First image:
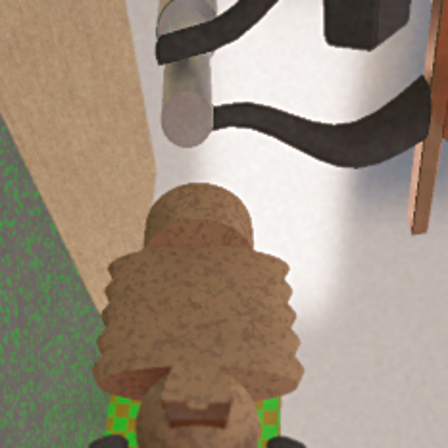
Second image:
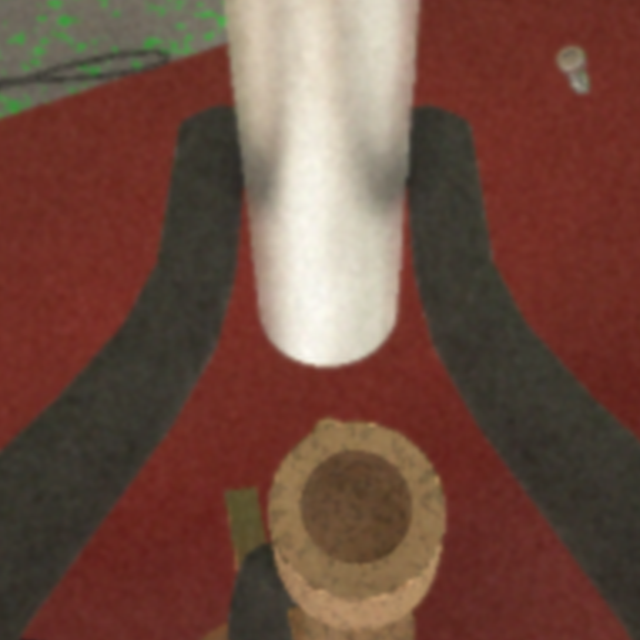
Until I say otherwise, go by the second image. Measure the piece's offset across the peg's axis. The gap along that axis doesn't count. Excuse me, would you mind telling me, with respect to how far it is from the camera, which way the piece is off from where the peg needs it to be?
Too near the camera
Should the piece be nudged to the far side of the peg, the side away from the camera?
Yes
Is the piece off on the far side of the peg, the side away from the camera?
No
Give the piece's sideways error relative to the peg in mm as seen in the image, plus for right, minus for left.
+3.7 mm
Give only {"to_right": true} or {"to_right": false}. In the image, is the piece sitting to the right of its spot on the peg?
{"to_right": true}
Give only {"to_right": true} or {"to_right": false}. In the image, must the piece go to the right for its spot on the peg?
{"to_right": false}
